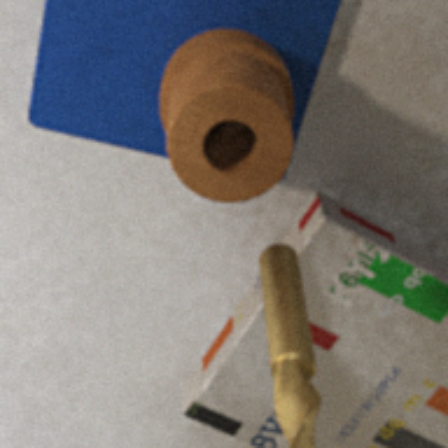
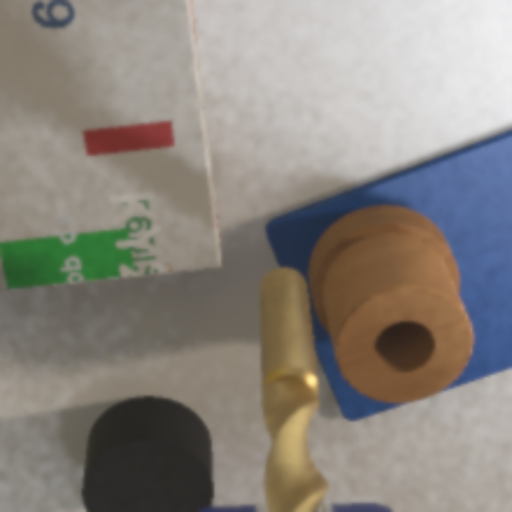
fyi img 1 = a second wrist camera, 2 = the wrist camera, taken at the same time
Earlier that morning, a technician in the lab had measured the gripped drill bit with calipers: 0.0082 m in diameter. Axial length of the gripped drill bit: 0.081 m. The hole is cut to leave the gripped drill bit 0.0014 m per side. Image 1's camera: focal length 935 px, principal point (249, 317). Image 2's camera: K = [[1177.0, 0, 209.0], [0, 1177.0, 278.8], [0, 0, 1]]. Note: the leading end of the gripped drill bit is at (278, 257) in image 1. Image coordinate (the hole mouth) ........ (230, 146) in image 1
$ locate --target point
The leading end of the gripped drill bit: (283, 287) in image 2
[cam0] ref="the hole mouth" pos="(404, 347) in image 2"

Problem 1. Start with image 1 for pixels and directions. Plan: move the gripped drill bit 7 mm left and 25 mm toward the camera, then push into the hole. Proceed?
No. Swing the gripped drill bit's back end 5° toward the camera, pivoting on its leading end. Then make that move, and guide it straight in.
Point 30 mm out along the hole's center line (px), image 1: (236, 216)
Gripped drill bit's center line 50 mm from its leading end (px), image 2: (293, 444)
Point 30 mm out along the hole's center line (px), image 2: (436, 446)
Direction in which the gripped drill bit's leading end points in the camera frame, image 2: [0.03, -0.41, 0.91]
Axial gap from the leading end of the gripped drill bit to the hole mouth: 2 mm
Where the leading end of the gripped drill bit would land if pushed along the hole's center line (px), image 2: (282, 282)
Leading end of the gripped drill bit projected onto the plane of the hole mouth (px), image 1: (277, 253)

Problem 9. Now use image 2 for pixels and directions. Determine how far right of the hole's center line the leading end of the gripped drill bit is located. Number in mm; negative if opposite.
-18

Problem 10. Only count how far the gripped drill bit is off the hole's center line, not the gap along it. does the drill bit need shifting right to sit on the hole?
yes
